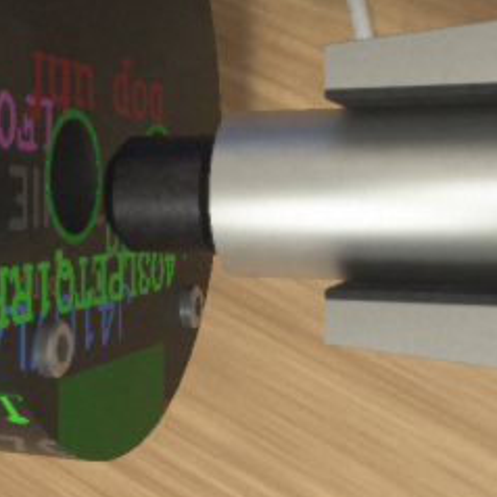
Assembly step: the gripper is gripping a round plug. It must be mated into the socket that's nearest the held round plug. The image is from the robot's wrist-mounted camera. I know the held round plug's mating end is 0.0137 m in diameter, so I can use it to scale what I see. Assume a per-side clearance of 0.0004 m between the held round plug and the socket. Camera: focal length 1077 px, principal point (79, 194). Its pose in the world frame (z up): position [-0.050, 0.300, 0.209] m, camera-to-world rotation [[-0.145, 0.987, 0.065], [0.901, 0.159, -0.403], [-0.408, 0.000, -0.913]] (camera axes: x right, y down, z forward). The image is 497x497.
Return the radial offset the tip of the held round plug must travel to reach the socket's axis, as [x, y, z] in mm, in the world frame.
[-2.1, -0.3, -2.1]
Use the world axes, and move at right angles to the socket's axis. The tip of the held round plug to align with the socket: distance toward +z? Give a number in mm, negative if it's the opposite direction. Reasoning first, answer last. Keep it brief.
Move toward the bottom of the picture ≈ -2.1 mm, along [0.99, 0.16, -0.01]
Move away from the viewer ≈ 2.1 mm, along [-0.01, 0.00, -1.00]
z: -2.1 × -0.01 + 2.1 × -1.0 = -2.1 mm
Final answer: -2.1
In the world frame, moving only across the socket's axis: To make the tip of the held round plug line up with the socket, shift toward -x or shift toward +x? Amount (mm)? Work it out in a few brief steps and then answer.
Move toward the bottom of the picture ≈ -2.1 mm, along [0.99, 0.16, -0.01]
Move away from the viewer ≈ 2.1 mm, along [-0.01, 0.00, -1.00]
x: -2.1 × 0.99 + 2.1 × -0.01 = -2.1 mm
Final answer: -x, 2.1 mm
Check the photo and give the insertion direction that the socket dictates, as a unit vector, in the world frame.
[0.16, -0.99, 0.00]
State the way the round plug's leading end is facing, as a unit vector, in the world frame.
[0.16, -0.99, 0.00]
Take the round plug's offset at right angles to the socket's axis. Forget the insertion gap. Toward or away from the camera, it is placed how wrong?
Too much toward the camera
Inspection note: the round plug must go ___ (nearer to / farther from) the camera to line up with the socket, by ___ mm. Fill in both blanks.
Farther from, 2.1 mm
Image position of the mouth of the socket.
(75, 176)
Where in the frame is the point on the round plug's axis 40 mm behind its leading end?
(480, 194)
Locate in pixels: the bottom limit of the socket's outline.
(75, 235)
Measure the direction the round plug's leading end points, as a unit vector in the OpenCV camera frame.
[-0.91, 0.00, 0.41]
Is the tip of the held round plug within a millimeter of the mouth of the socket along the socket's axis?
no
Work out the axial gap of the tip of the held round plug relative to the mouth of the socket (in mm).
6.6 mm
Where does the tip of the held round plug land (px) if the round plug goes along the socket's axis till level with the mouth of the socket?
(67, 194)
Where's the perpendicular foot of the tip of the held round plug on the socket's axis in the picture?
(125, 176)
